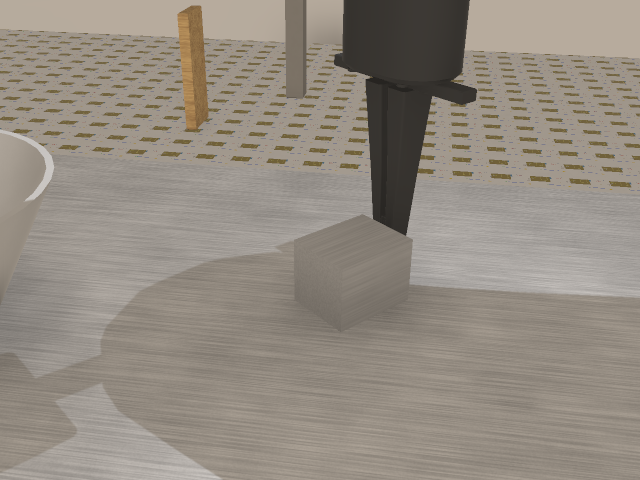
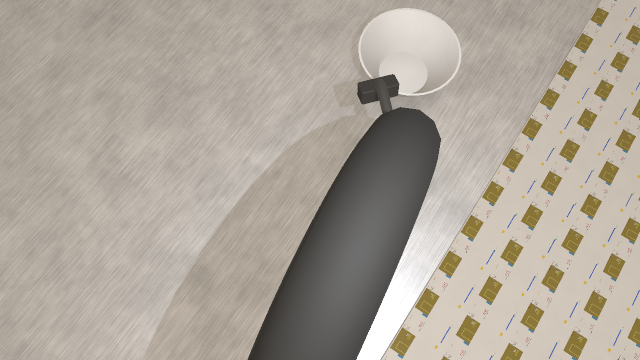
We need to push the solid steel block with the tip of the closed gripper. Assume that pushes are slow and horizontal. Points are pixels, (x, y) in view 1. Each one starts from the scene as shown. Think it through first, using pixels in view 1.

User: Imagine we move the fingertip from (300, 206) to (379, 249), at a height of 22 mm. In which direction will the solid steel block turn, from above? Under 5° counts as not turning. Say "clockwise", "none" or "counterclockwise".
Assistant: Center of mass: (352, 270)
Looking along the push, its line passes 20 mm left of the center of mass.
Pushing on the left turns it clockwise.
Answer: clockwise

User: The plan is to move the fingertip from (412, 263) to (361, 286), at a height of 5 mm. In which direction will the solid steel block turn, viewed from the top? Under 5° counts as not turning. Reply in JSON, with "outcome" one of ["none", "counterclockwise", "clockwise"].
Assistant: Center of mass: (352, 270)
The line of the push goes through the center of mass.
That leaves almost no lever to turn it.
Answer: {"outcome": "none"}

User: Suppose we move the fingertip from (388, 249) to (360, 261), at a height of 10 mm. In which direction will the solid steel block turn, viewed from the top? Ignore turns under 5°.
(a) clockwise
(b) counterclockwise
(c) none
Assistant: Center of mass: (352, 270)
Looking along the push, its line passes 14 mm right of the center of mass.
Pushing on the right turns it counterclockwise.
Answer: b
